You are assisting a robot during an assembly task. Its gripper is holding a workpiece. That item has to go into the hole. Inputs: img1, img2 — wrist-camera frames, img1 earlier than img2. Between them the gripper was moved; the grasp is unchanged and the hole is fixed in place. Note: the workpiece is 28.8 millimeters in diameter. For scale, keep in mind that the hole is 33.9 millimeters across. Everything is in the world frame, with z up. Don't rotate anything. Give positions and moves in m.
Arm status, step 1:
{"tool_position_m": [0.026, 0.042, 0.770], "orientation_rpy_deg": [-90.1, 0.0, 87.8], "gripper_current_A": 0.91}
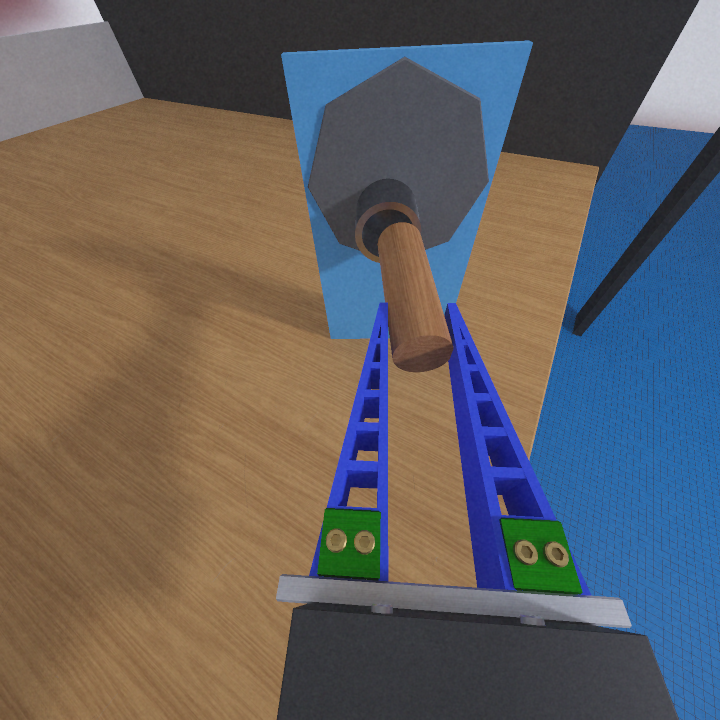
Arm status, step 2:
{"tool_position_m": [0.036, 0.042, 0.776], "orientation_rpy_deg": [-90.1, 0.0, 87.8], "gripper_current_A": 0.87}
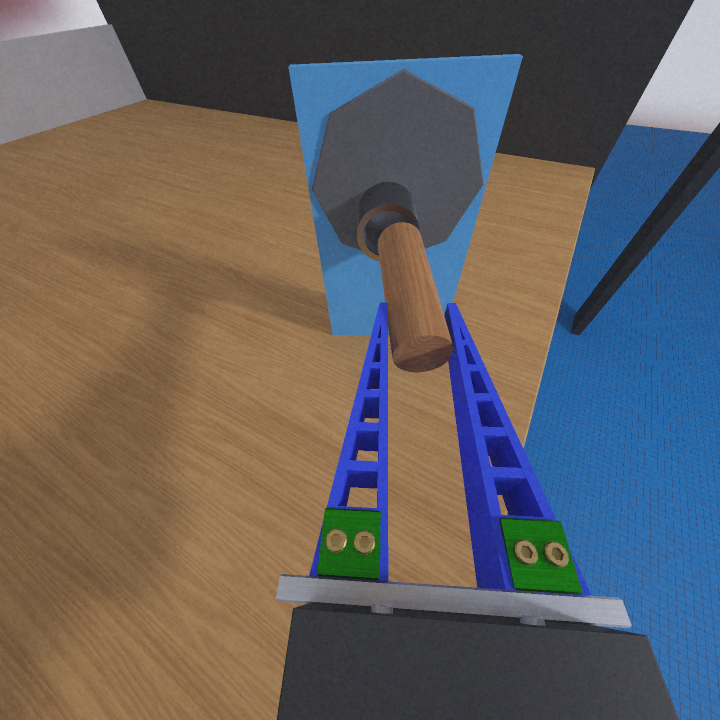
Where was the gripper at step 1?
[0.026, 0.042, 0.770]
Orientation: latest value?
[-90.1, 0.0, 87.8]
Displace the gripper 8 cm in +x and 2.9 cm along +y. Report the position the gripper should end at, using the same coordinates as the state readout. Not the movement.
[0.116, 0.071, 0.776]
